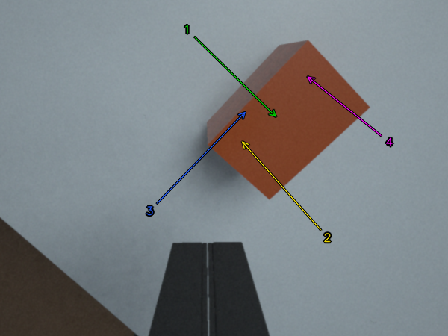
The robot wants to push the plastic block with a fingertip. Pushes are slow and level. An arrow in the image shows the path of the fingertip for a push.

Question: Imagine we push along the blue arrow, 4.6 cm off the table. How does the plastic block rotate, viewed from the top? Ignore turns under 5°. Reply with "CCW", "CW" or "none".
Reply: CW
